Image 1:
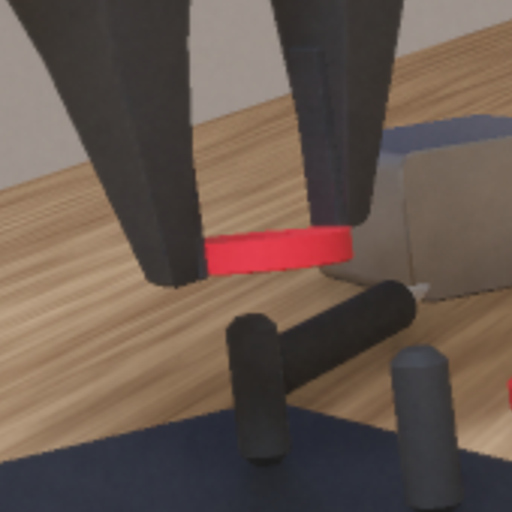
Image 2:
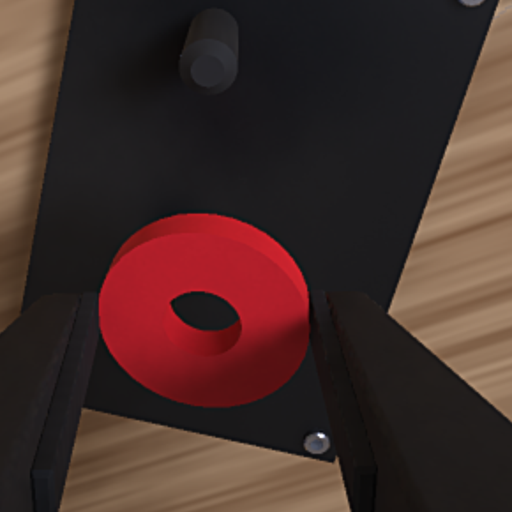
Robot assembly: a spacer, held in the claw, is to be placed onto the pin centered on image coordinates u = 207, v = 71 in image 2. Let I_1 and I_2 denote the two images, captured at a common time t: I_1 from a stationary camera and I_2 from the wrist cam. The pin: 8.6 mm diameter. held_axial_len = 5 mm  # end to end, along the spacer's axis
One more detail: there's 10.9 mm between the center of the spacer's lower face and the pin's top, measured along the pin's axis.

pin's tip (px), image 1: (417,348)
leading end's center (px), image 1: (262,266)
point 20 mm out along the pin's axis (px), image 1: (401,213)
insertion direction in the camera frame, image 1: [0.12, 0.99, 0.01]
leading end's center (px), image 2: (206,300)
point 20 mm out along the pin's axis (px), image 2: (198,123)
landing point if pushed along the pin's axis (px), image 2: (210,256)
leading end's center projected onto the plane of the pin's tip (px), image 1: (270,335)

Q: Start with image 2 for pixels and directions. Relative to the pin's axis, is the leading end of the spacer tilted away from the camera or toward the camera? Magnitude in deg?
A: toward, 4°

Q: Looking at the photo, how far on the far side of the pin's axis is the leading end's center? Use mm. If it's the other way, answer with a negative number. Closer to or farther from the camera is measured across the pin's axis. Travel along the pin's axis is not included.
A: 30.1

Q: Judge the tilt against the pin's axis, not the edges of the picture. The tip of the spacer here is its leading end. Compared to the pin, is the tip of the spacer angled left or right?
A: Right.

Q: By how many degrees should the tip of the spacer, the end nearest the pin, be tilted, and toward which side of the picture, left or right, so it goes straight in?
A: 4° to the left
